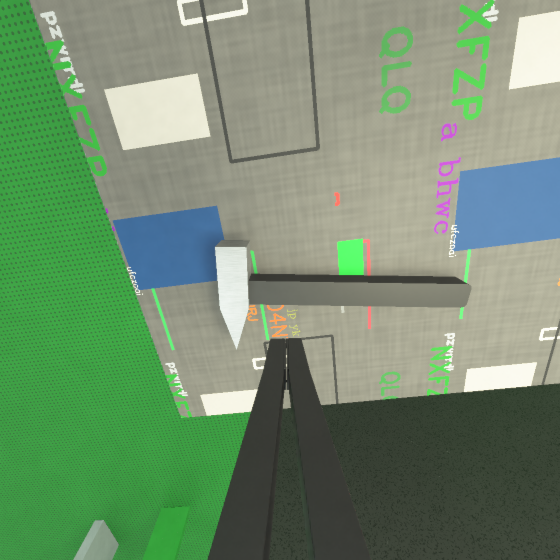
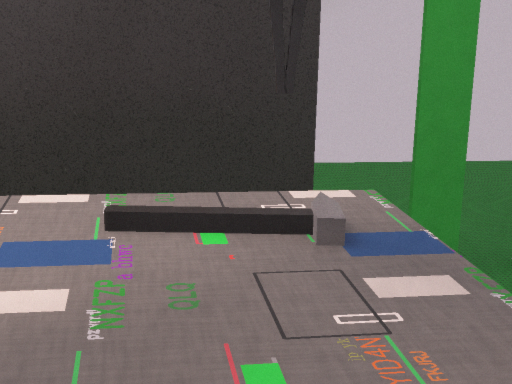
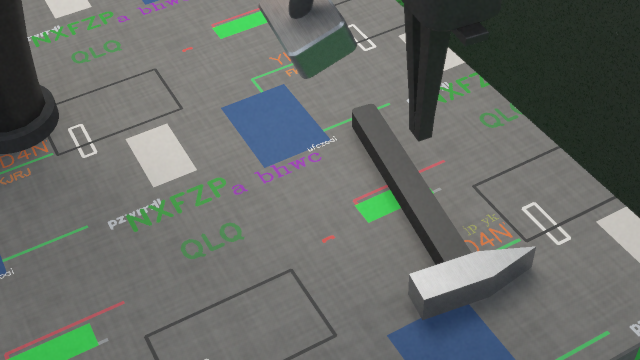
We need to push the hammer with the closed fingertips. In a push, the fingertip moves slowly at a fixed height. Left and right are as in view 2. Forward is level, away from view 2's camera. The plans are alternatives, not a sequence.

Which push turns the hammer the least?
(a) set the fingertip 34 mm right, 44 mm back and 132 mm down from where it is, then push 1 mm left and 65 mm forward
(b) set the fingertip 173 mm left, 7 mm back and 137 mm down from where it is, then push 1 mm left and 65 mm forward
(a)
